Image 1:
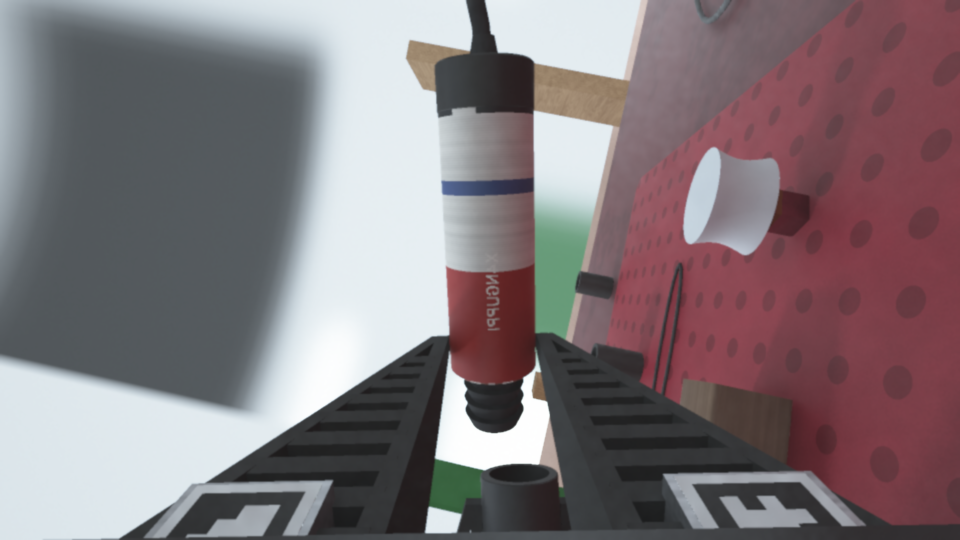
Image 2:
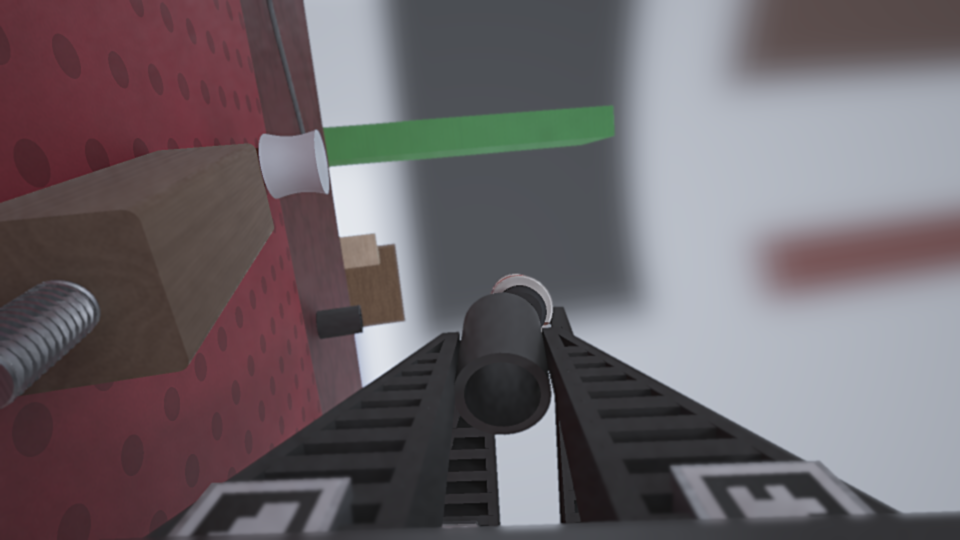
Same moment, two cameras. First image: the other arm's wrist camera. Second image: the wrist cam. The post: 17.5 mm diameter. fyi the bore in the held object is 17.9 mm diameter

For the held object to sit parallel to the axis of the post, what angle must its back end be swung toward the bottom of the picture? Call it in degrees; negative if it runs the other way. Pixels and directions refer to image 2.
-21
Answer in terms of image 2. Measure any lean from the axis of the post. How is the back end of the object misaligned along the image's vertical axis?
Tilted down
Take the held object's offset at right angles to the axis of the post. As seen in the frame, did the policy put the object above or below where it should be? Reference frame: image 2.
Below
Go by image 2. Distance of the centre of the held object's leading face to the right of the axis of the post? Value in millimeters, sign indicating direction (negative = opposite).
-6.6
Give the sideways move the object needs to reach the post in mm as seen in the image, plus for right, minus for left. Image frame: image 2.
+6.6 mm
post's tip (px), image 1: (494, 420)
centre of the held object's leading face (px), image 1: (519, 472)
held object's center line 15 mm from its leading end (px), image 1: (521, 526)
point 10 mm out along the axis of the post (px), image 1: (495, 450)
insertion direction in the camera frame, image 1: [-0.03, -0.97, -0.23]
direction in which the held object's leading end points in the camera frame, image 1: [-0.04, -0.99, 0.14]
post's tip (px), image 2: (521, 313)
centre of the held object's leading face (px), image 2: (501, 327)
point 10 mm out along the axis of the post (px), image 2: (522, 316)
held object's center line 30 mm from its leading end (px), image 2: (502, 387)
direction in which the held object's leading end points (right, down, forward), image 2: [0.04, -0.36, 0.93]
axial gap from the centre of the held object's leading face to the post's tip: 16.0 mm
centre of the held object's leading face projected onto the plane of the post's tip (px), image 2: (501, 321)
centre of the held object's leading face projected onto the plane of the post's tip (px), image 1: (518, 424)
